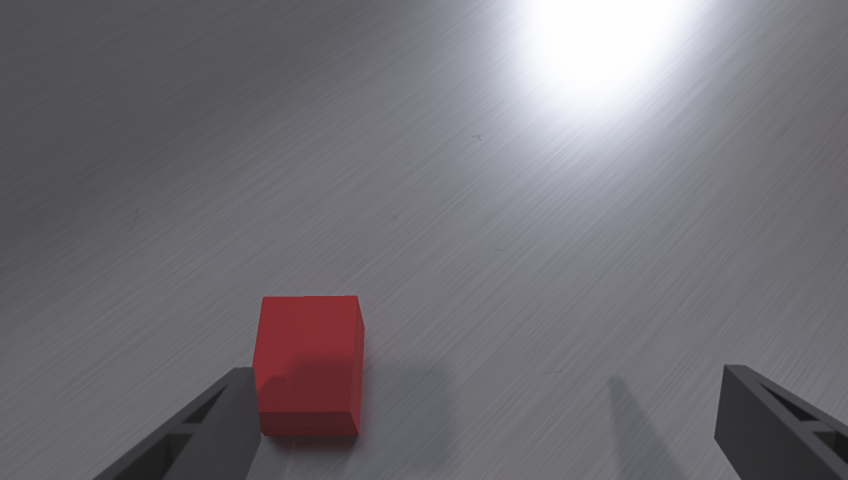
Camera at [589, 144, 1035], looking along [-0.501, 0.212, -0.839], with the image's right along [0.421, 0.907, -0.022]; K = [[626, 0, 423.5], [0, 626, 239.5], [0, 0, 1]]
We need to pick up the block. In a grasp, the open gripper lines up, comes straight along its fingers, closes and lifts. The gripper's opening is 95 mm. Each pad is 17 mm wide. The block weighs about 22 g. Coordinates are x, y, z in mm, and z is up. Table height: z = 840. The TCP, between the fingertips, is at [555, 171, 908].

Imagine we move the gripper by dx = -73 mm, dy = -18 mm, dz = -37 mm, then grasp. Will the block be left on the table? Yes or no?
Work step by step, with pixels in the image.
Open fingertips: [164, 259] and [470, 257]
Their height above the table: 30 mm
Way in: clear.
Between the pads: nothing. They close 3 mm to the side of it.
Answer: Yes

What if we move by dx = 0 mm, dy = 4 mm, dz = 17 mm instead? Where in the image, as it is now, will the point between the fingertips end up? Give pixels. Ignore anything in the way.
[513, 362]
